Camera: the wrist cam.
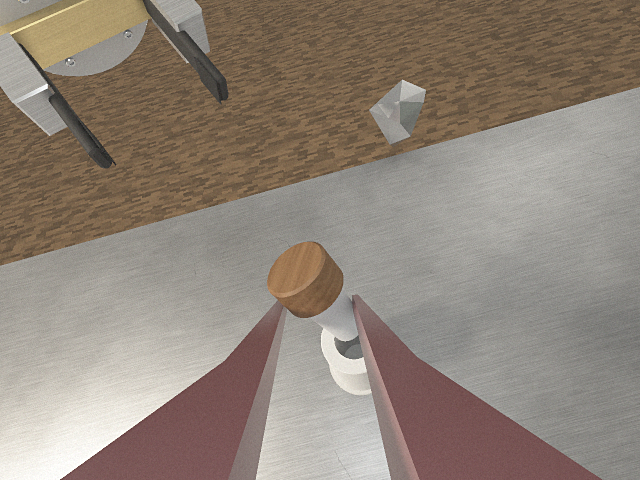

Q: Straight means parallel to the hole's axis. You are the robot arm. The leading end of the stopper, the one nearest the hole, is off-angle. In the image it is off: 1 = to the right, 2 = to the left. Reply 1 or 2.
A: 1

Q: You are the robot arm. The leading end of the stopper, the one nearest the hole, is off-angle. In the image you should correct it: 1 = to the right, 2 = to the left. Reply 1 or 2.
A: 2

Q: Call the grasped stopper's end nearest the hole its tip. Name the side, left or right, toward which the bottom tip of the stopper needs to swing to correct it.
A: left

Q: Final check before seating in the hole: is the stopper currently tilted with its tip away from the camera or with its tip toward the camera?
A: It is tilted with its tip 19.7° toward the camera.
